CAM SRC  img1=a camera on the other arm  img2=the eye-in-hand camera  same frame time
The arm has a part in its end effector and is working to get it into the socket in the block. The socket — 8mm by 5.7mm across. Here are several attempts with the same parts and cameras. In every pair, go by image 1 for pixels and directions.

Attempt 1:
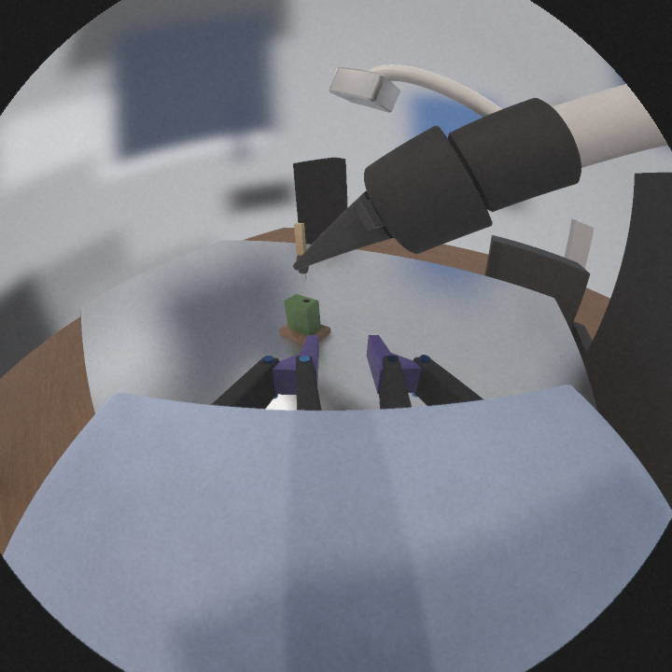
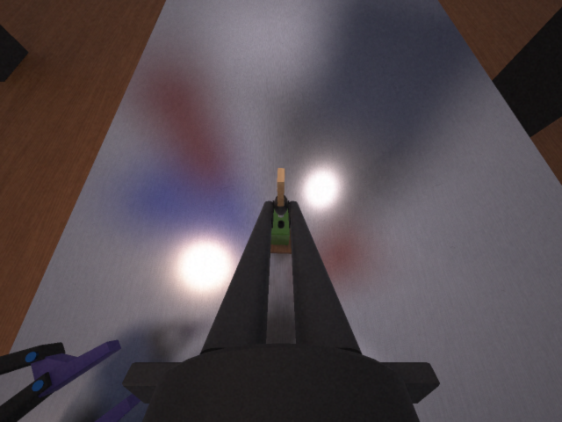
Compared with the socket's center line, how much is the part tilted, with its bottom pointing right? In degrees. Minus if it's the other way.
0
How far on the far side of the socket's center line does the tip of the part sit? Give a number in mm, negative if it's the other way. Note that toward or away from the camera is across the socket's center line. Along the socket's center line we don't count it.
0
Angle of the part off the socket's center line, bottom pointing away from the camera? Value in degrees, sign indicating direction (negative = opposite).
0
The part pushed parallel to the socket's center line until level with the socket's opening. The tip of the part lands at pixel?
[306, 300]
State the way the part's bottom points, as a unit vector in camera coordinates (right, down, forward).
[0.05, 0.82, 0.57]

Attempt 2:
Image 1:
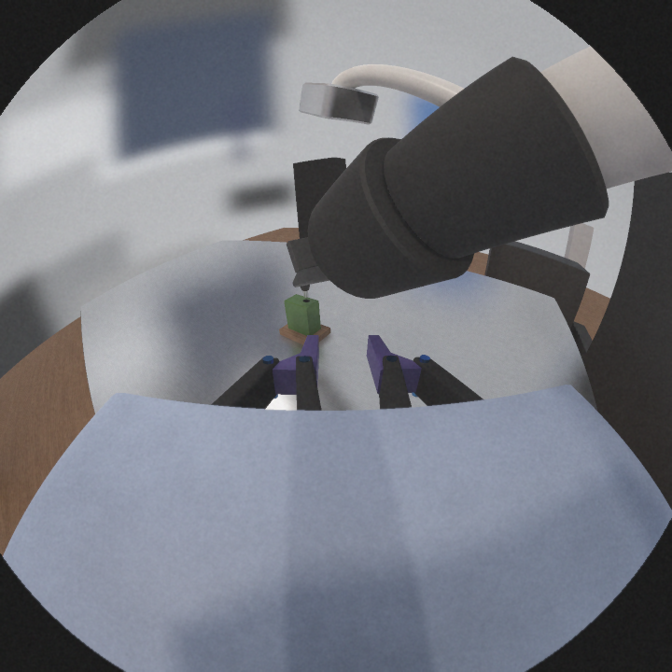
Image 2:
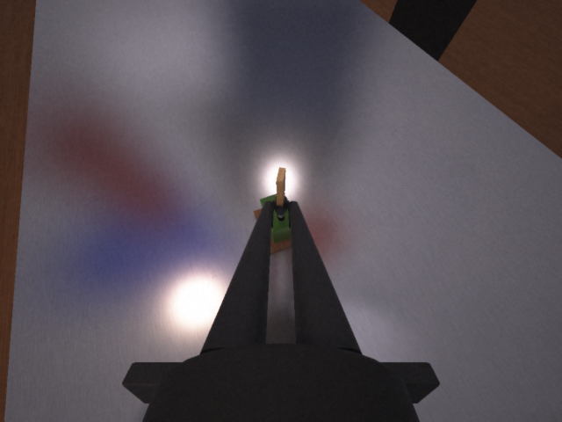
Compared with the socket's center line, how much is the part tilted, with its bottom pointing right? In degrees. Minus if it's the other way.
0
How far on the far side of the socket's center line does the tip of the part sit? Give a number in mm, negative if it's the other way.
0
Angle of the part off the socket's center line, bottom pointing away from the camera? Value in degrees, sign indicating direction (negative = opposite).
0
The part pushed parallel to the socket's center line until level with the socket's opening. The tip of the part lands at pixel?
[306, 300]
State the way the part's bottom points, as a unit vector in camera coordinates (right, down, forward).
[0.06, 0.82, 0.56]
